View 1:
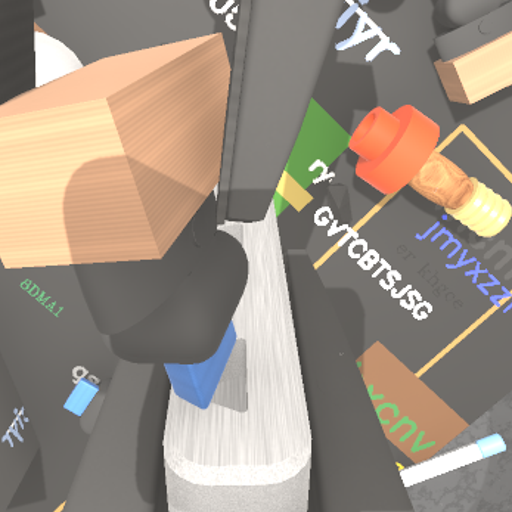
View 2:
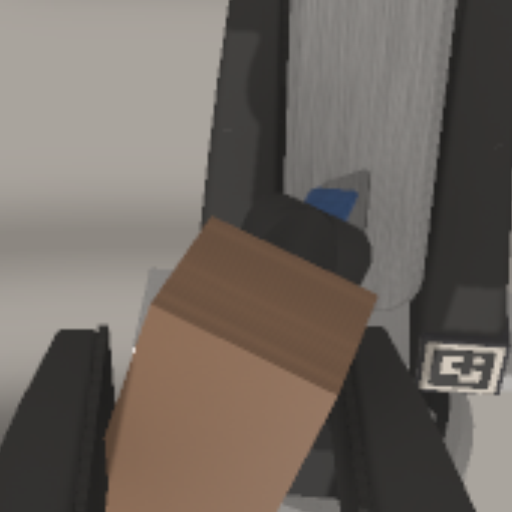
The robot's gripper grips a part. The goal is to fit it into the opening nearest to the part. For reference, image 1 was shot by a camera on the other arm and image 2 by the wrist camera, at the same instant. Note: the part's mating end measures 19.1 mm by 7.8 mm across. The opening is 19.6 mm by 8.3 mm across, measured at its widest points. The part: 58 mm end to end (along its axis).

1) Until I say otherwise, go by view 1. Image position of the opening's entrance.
(225, 372)

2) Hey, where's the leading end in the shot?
(205, 370)

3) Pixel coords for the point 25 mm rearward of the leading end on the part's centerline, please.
(167, 258)

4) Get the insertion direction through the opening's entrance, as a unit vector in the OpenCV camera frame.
[0.00, 0.92, 0.40]

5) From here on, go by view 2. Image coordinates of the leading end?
(320, 223)

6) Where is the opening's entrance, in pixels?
(343, 216)

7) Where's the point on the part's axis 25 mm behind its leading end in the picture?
(275, 307)

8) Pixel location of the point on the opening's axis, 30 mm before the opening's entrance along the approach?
(338, 330)

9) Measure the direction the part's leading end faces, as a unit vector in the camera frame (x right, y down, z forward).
[0.34, -0.49, 0.80]

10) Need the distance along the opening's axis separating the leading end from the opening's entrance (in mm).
1.2

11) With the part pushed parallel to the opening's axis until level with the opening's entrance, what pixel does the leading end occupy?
(321, 219)

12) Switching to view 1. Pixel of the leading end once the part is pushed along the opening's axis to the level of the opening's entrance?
(205, 375)

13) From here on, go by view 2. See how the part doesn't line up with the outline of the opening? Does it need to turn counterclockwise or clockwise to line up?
counterclockwise

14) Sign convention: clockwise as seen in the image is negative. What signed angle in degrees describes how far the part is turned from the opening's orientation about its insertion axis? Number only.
-17

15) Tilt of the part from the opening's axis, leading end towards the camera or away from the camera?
away

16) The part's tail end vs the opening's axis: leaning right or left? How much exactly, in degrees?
14° left
